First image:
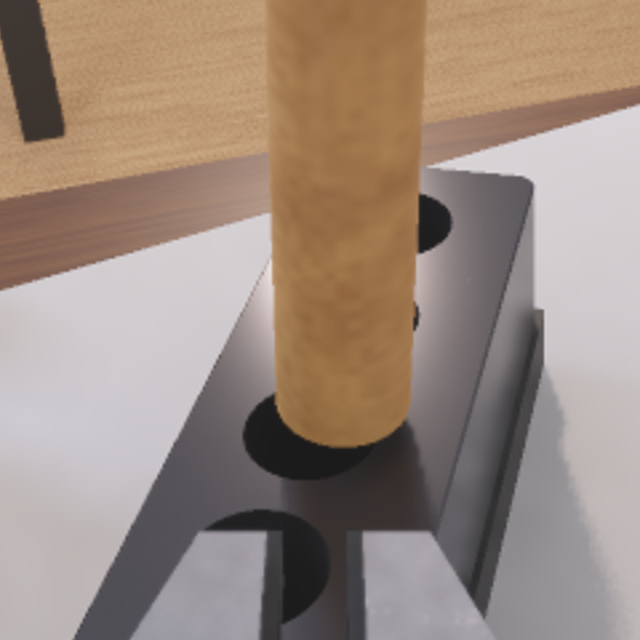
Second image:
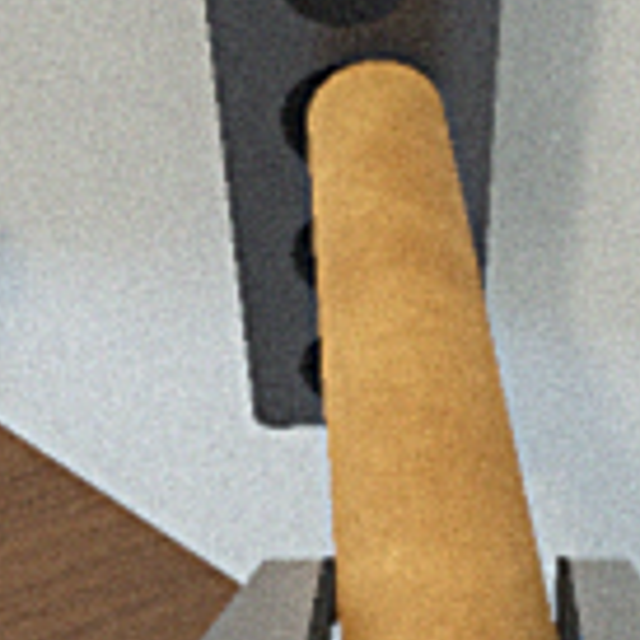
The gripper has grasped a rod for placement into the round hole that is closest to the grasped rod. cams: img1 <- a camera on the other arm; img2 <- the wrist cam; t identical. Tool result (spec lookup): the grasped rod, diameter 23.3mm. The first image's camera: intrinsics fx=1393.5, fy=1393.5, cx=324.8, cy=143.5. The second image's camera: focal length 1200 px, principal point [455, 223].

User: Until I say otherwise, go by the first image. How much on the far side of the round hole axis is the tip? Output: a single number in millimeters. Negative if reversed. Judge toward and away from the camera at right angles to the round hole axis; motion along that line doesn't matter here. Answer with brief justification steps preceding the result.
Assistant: The first image: tip at [343, 406], round hole at [311, 429]
The second image: tip at [375, 114], round hole at [347, 122]
Let g be the gap along the axis, d the offset away from the first image's camera, and s the offset to the right in the first image
s ≈ 6.0 mm
In the first image it looks 3.3 mm out along the axis: 0.72 g + 0.69 d - 0.01 s = 3.3
In the second image it looks -1.6 mm out along the axis: 0.56 g - 0.76 d - 0.34 s = -1.6
Solving: g = 3.1 mm, d = 1.7 mm
So: 1.7
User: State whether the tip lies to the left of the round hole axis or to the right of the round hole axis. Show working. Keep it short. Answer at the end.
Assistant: Tip at [343, 406], round hole at [311, 429]
Gap along the axis ≈ 3.0 mm
Pushed straight in, it lands at [344, 419]
Its miss has a component of 34.1 px right
Scale that way ≈ 5.71 px/mm
Offset = 34.1 / 5.71 = 6.0 mm
So: Right
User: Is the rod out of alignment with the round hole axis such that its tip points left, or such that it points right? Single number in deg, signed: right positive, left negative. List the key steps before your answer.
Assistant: Tip at [343, 406]
50 mm back along its center line: [344, 170]
If it were straight, that would be at [319, 168]
The difference has a component of 24.5 px right
At about 6.45 px/mm, that's 24.5 / 6.45 = 3.8 mm
Its rear end leans asin(3.8 / 50) = 4° that way, so its tip points left
So: -4
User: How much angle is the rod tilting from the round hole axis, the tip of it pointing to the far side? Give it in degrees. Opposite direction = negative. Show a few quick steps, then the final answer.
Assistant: Tip at [343, 406]
50 mm back along its center line: [344, 170]
If it were straight, that would be at [319, 168]
The difference has a component of 4.3 px to the near side
At about 3.55 px/mm, that's 4.3 / 3.55 = 1.2 mm
Its rear end leans asin(1.2 / 50) = 1° that way, so its tip points to the far side
So: 1
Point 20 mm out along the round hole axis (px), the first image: [300, 341]
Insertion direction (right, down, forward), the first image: [0.08, 0.84, 0.53]
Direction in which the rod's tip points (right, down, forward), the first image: [0.00, 0.83, 0.55]
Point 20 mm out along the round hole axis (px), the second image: [345, 189]
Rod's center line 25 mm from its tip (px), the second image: [387, 200]
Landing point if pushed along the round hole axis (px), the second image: [375, 104]
